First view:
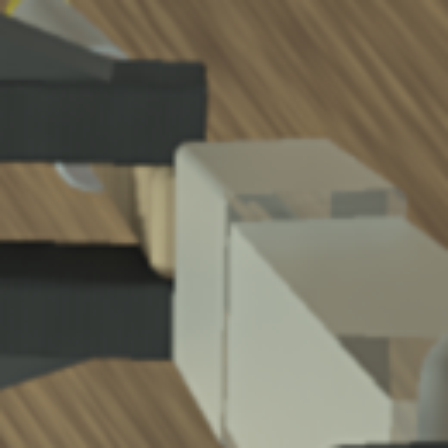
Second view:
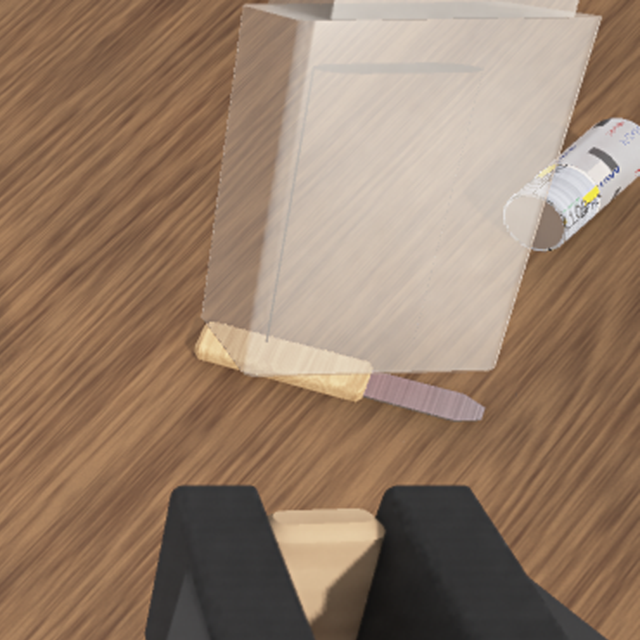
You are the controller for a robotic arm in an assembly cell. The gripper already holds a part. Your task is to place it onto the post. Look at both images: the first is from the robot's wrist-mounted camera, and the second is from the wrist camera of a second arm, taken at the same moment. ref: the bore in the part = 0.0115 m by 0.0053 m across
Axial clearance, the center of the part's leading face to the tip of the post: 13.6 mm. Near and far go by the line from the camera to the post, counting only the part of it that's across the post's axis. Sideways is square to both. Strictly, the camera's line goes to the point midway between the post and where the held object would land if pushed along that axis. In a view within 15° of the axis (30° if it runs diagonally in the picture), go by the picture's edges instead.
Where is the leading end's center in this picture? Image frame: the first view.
[251, 254]

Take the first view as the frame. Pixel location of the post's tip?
[177, 223]

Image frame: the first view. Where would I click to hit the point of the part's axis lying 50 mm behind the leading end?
[405, 429]

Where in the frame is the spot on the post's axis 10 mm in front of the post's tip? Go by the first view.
[194, 245]

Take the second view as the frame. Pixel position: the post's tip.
[323, 516]

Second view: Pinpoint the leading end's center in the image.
[338, 343]

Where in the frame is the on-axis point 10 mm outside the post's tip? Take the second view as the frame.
[347, 407]

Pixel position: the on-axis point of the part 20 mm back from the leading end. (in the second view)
[396, 70]

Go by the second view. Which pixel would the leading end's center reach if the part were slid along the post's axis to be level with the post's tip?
[307, 490]

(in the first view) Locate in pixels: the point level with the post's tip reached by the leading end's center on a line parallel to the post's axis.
[223, 223]

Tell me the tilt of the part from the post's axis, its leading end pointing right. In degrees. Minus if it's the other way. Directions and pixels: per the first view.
0

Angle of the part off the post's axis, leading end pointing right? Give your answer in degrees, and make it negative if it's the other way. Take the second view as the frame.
0
